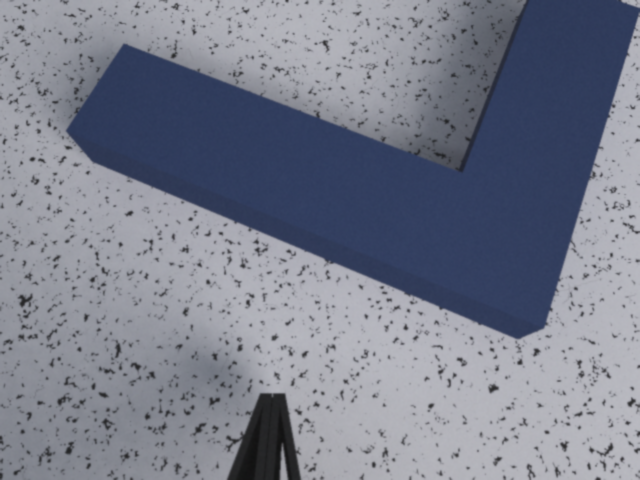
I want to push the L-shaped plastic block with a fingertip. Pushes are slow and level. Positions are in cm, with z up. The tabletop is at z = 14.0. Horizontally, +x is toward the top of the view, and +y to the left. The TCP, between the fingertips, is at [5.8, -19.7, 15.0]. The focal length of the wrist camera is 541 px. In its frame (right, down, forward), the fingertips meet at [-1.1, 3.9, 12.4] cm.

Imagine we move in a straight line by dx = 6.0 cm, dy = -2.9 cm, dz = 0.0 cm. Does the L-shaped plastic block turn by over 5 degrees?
No.

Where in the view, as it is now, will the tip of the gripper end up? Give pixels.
[390, 174]

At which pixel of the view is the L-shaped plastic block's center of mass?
[398, 156]

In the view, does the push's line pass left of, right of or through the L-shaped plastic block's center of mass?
Through it

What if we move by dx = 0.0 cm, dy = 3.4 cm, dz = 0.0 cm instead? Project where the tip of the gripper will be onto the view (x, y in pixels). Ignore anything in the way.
[126, 411]
